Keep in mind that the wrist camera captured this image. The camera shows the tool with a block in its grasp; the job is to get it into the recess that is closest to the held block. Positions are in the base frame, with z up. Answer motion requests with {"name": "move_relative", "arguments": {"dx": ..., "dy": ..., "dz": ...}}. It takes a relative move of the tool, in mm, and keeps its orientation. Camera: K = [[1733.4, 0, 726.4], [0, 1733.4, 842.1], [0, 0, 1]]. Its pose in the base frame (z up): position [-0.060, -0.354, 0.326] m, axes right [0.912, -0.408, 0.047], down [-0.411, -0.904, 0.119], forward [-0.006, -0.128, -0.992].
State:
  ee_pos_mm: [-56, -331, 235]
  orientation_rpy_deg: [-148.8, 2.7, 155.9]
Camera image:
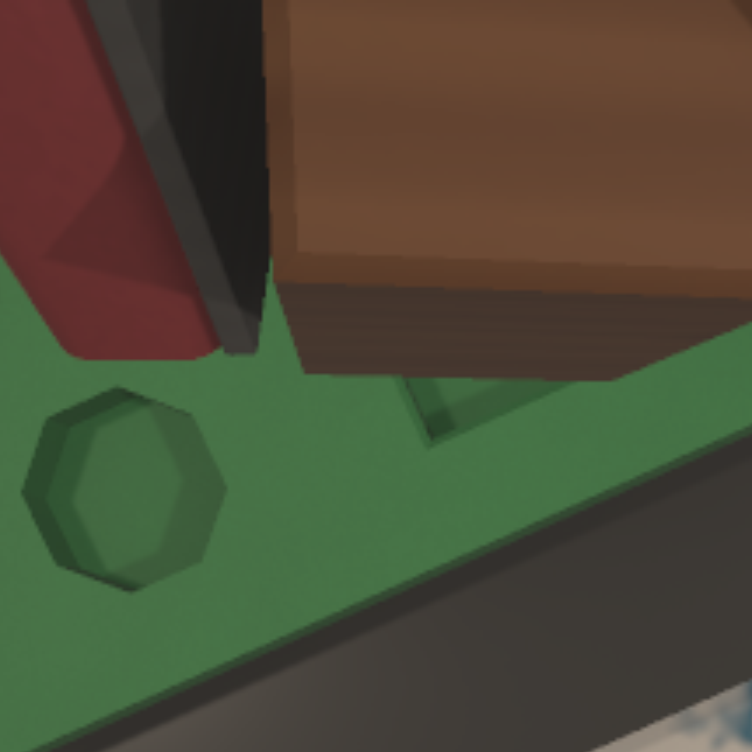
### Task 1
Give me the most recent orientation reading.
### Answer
[-148.8, 2.7, 155.9]
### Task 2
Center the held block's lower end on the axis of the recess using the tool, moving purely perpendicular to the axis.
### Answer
{"name": "move_relative", "arguments": {"dx": -1, "dy": 10, "dz": 0}}
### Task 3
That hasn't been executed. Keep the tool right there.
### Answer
{"name": "move_relative", "arguments": {"dx": 0, "dy": 0, "dz": 0}}
